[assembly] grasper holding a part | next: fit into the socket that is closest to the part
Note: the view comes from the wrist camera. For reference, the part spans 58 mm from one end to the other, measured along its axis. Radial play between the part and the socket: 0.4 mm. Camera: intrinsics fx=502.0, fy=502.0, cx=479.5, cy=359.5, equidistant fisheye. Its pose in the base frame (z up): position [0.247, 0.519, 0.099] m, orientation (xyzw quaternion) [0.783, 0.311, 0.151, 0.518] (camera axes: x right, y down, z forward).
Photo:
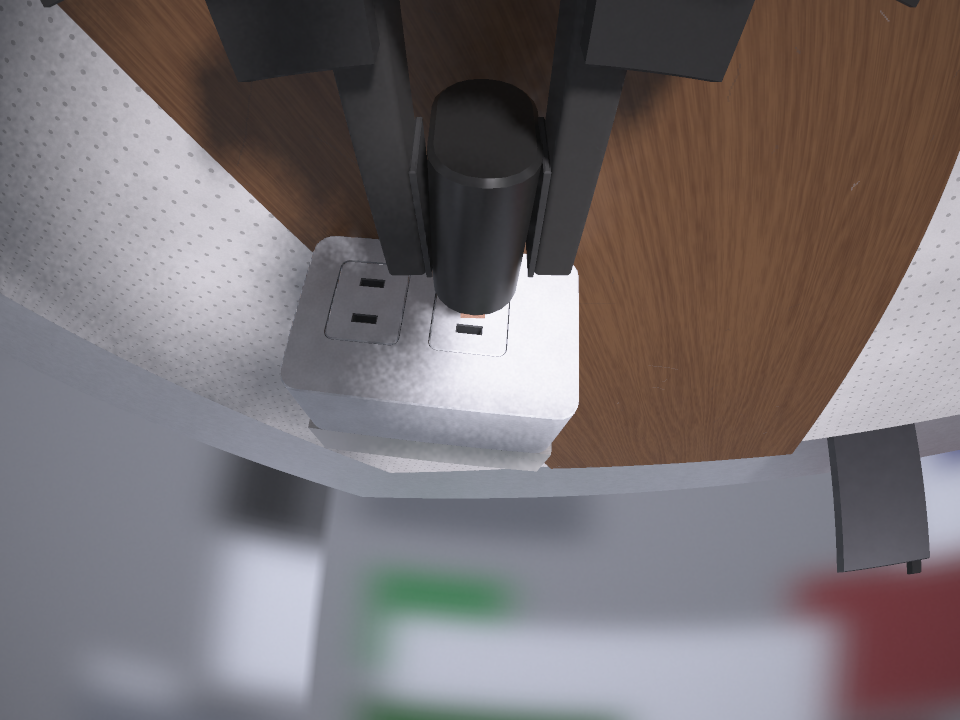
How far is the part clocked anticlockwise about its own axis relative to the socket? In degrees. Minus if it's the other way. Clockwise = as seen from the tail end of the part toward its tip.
4.8

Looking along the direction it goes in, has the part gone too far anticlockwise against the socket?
Yes

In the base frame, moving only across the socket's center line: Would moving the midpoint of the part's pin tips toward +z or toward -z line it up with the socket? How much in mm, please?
-z, 4.5 mm

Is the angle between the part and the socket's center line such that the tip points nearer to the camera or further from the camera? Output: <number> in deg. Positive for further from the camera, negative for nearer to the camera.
0.1

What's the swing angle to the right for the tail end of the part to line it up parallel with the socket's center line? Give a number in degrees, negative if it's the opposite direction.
1.1

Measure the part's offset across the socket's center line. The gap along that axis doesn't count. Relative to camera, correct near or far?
Far

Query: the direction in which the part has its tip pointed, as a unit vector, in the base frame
[0.61, -0.79, 0.00]

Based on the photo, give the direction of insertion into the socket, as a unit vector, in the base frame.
[0.59, -0.81, 0.00]
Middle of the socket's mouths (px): [471, 310]
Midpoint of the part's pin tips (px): [472, 295]
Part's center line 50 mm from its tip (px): [482, 155]
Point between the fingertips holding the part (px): [480, 250]
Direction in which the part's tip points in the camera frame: [-0.05, 0.41, 0.91]
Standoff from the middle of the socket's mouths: 15.7 mm
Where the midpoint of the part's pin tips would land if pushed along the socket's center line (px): [469, 323]
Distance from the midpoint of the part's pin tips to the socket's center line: 4.5 mm
